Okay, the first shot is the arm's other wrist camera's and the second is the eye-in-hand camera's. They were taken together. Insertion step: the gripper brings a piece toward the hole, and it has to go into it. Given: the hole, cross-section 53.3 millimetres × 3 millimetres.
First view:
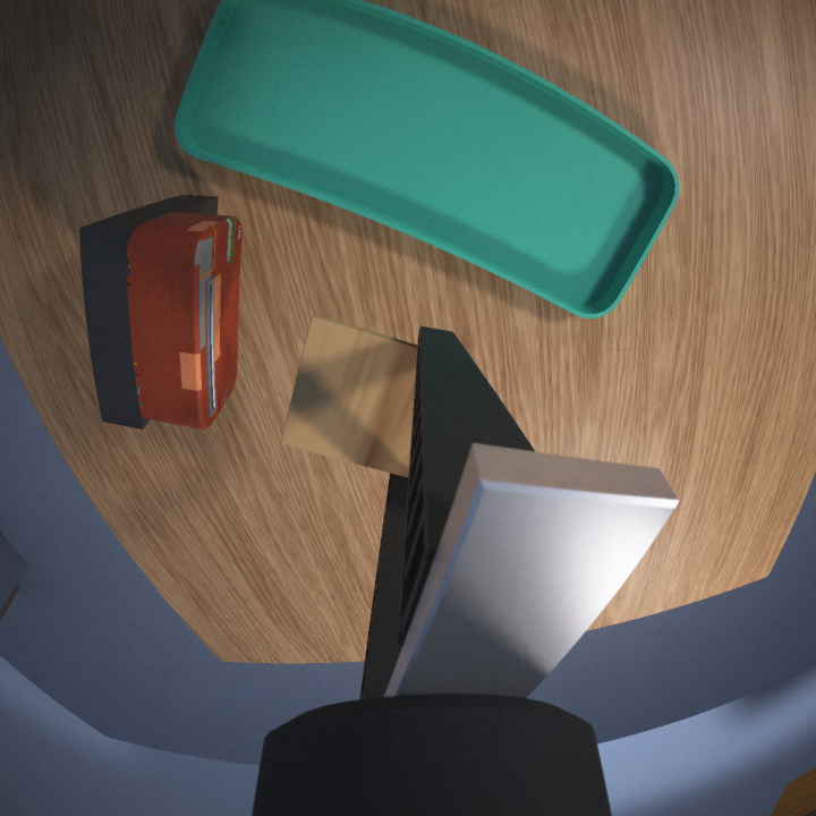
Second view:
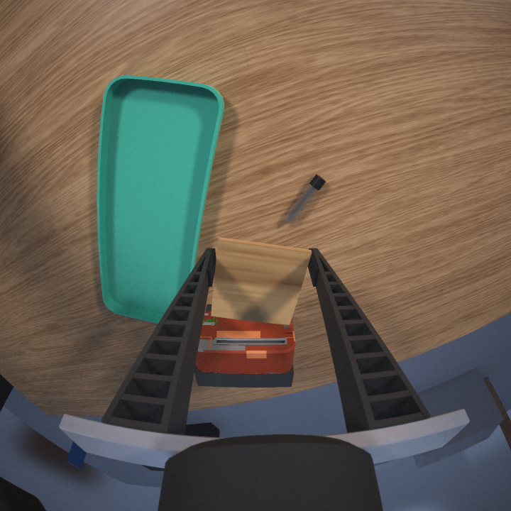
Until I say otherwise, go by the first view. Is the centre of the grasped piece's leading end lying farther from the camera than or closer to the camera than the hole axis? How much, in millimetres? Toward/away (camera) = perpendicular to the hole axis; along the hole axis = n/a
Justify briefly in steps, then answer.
The first view: leading end at [295, 382], hole at [211, 350]
The second view: leading end at [250, 319], hole at [250, 341]
Let g be the gap along the axis, d the offset away from the first view's camera, and s the offset downward in the first view
s ≈ 7.1 mm
In the first view it looks 30.6 mm out along the axis: 0.94 g + 0.34 d - 0.01 s = 30.6
In the second view it looks 0.3 mm across the axis (right is positive): 0.5 d + 0.86 s = 0.3
Solving: g = 36.8 mm, d = -11.6 mm
=> 11.6 mm closer
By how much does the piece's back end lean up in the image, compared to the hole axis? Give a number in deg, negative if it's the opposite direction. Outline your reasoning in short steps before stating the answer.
Leading end at [295, 382]
30 mm back along its center line: [376, 406]
If it were straight, that would be at [379, 396]
The difference has a component of 11.1 px down in the image
At about 2.84 px/mm, that's 11.1 / 2.84 = 3.9 mm
Its back end leans asin(3.9 / 30) = 7° that way, so its leading end points up in the image
=> -7
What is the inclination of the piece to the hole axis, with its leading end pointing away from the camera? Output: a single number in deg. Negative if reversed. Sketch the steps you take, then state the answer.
If it were straight, the piece would be seen about 81° from end-on
It's seen about 86° from end-on
Its back end leans 86 - 81 = 5° farther from the camera, so its leading end points closer to the camera
=> -5
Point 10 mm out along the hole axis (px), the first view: [235, 354]
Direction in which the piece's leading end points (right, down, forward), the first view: [-0.94, -0.27, -0.18]
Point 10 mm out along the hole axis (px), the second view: [250, 332]
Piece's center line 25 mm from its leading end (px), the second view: [256, 290]
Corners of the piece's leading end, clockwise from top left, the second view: [211, 313], [289, 322], [289, 325], [210, 316]
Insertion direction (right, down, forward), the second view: [0.00, 0.85, 0.52]
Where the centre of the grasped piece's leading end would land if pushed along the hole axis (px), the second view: [251, 354]
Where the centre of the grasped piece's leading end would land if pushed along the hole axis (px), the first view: [198, 368]
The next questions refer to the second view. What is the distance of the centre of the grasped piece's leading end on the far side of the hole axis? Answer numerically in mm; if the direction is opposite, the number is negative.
-13.4
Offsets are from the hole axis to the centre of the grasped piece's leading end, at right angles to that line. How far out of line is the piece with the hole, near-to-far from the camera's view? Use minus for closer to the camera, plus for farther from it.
-13.4 mm
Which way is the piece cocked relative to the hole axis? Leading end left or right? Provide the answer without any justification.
Left
